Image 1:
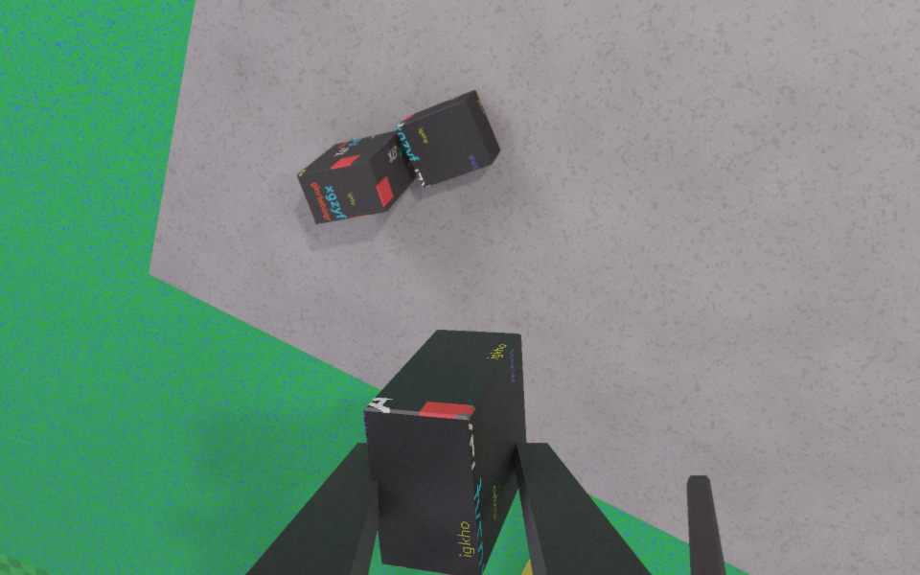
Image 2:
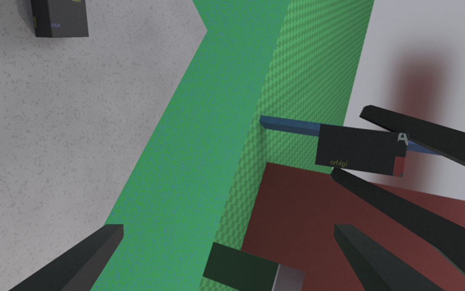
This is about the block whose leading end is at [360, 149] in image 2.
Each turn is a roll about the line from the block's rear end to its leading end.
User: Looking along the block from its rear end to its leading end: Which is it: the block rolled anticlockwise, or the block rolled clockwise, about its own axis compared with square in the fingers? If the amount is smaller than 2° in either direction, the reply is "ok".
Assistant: Clockwise
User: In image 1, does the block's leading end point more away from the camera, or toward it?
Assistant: Away
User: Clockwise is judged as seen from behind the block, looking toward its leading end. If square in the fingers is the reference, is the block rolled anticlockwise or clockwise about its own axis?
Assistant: Clockwise
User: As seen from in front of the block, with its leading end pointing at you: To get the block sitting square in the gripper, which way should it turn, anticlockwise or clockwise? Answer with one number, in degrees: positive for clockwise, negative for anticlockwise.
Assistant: 18
